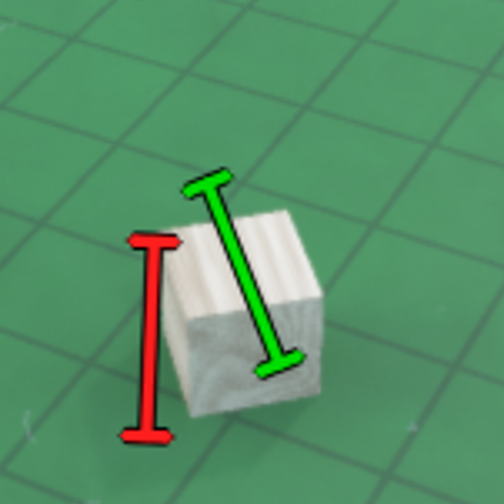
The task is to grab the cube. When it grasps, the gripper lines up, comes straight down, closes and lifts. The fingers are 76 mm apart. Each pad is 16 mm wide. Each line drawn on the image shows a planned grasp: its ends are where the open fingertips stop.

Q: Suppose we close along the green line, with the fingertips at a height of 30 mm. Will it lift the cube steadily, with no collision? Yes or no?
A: Yes
